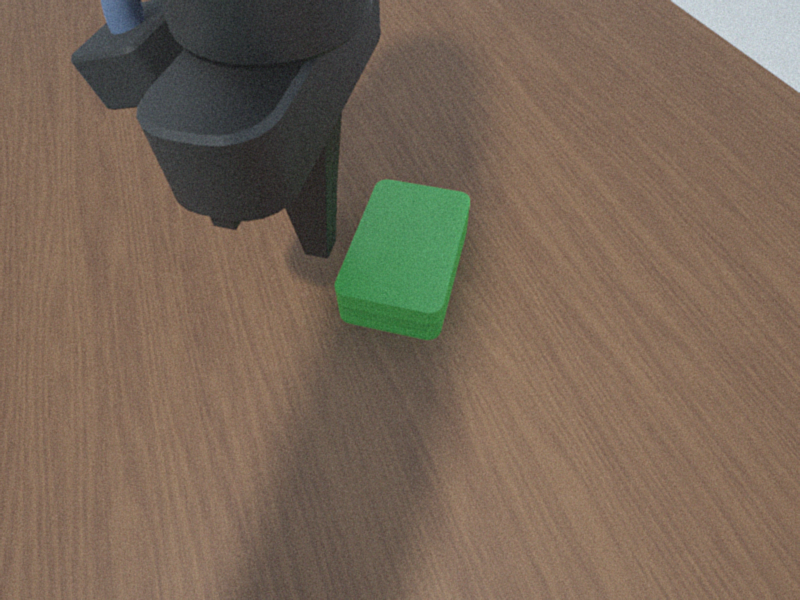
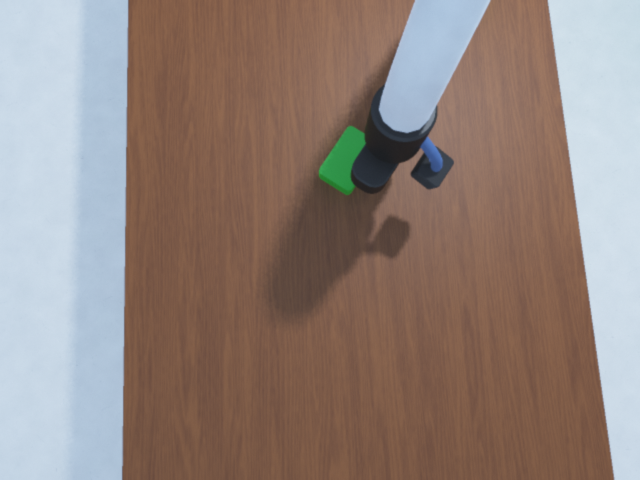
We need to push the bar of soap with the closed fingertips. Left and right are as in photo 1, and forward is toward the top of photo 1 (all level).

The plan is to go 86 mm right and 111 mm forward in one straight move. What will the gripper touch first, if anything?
The bar of soap
